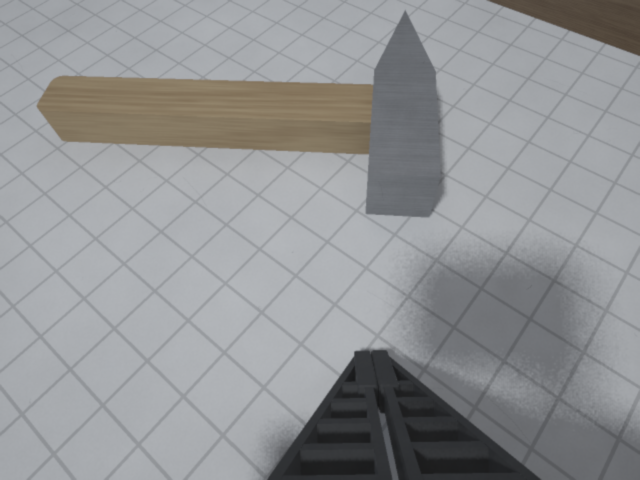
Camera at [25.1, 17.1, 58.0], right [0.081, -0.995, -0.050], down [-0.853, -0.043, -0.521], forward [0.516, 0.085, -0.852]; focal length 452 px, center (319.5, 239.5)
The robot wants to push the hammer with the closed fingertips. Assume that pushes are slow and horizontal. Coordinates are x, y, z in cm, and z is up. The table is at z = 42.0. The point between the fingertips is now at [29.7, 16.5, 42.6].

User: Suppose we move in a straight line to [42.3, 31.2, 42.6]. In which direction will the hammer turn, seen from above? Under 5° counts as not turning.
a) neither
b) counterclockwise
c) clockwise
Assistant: c
